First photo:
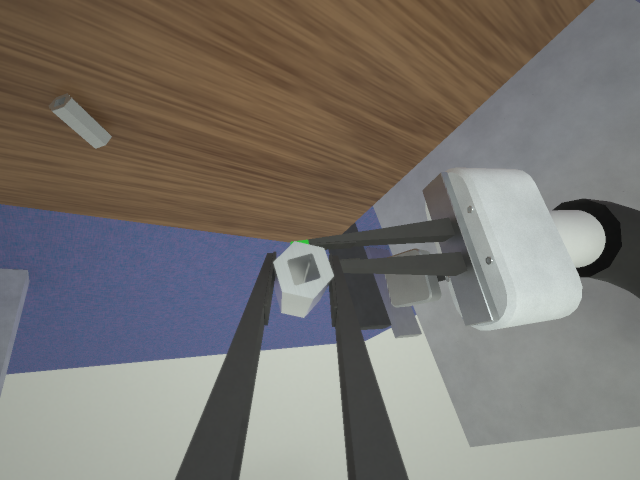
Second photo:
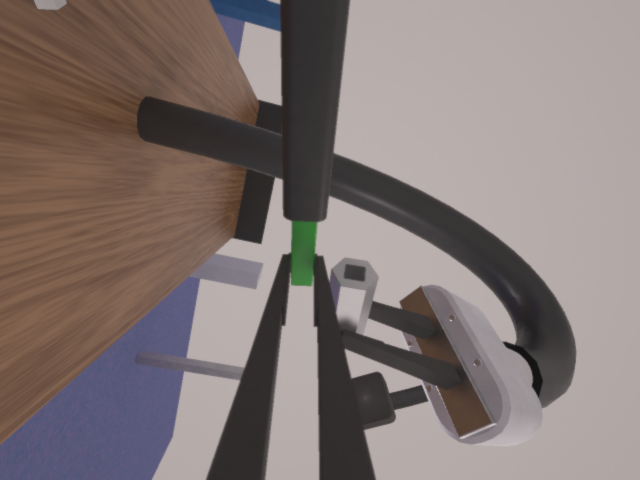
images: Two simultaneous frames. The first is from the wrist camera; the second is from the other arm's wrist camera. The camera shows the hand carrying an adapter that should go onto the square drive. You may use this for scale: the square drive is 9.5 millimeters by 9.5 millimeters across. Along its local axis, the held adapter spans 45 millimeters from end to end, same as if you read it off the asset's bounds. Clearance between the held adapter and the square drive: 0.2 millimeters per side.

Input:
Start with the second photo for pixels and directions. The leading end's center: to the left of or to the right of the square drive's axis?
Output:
right
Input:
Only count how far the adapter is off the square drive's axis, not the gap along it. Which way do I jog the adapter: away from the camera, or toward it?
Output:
toward
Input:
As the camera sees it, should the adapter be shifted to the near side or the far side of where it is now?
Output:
the near side
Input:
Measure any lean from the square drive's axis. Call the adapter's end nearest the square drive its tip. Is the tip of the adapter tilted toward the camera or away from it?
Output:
away
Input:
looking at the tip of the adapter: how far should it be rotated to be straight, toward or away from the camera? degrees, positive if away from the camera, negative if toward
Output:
-3°
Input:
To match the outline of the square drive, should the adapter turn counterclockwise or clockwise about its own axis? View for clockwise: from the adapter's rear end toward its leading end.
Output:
clockwise
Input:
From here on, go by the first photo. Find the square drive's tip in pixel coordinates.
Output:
x=300, y=248
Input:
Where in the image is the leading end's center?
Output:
x=297, y=295
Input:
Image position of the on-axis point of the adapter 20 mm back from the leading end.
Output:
x=299, y=286
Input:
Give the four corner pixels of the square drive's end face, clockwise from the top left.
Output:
x=290, y=241, x=308, y=239, x=310, y=256, x=292, y=258
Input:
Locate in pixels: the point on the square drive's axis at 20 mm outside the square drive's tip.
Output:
x=300, y=234
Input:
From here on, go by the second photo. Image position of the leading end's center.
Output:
x=354, y=272
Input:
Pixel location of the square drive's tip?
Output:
x=301, y=277
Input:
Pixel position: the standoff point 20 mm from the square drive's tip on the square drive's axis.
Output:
x=300, y=304
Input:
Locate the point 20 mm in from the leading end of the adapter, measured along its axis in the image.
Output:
x=349, y=300
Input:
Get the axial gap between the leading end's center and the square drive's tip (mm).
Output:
0.7 mm
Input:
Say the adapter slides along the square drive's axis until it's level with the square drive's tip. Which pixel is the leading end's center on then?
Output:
x=355, y=271
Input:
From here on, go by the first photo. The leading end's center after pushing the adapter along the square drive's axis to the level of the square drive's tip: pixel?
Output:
x=297, y=296
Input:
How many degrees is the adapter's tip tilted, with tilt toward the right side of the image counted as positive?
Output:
-3°
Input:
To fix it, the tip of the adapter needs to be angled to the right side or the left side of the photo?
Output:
It needs to be angled to the right side.
